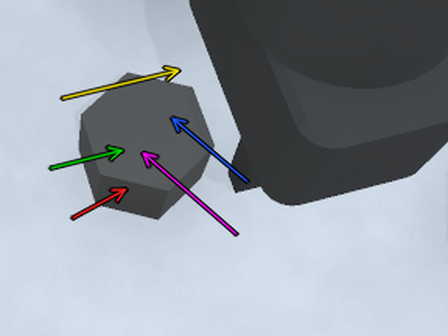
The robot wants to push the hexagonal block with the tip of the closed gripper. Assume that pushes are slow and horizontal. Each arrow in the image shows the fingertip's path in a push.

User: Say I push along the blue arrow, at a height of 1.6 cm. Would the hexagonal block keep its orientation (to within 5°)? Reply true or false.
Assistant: false
